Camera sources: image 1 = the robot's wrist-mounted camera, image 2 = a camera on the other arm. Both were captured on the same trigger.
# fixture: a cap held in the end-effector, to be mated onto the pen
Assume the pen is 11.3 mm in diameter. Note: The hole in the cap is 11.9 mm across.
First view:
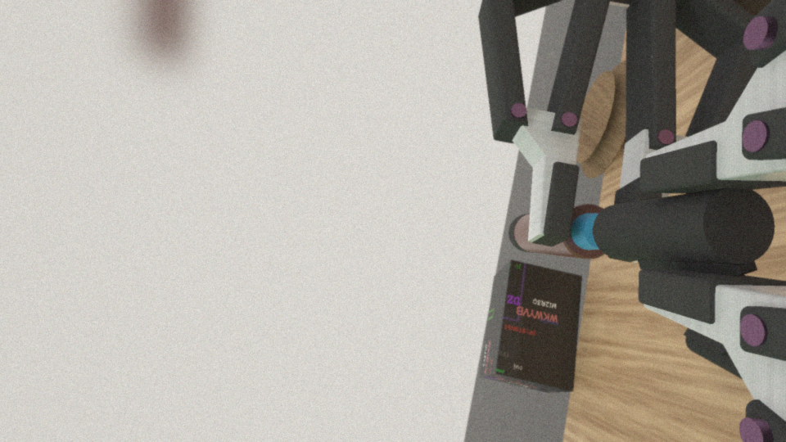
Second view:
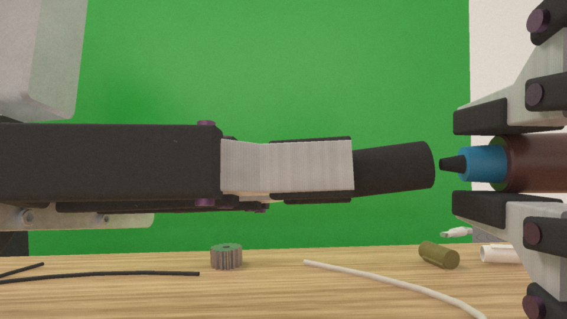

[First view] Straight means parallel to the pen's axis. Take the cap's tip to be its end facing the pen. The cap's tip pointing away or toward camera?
toward
